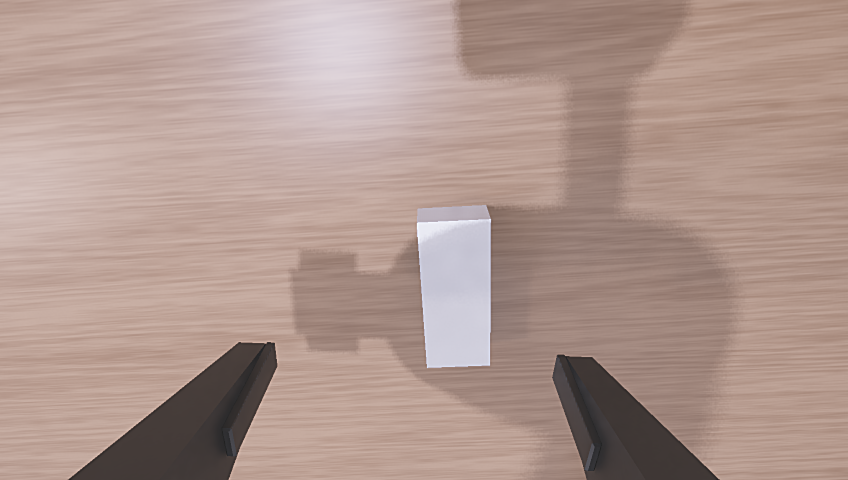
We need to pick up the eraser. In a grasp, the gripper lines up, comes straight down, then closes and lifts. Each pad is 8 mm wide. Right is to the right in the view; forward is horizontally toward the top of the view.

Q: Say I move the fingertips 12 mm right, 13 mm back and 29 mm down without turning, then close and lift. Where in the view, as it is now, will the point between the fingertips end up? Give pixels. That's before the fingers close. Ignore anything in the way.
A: (454, 334)

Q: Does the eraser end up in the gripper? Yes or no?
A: Yes

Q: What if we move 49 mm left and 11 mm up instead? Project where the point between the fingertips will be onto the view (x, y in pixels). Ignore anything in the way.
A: (211, 388)

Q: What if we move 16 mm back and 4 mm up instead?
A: (415, 416)
